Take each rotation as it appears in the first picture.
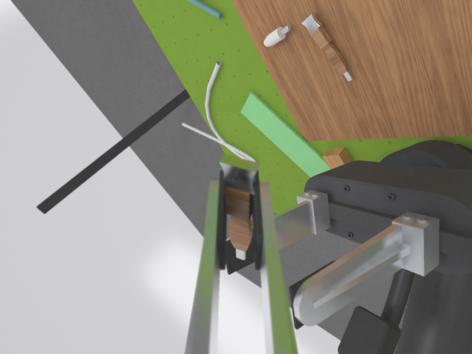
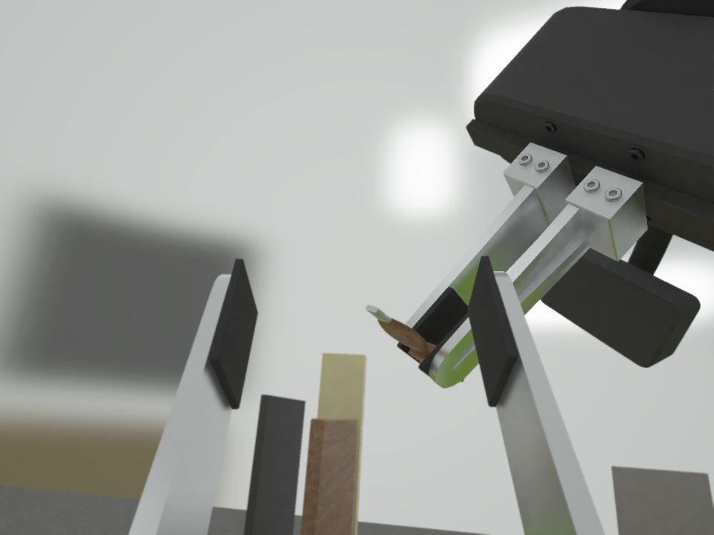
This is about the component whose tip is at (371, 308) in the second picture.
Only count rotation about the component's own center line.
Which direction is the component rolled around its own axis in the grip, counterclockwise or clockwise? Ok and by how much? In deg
clockwise, 22 deg
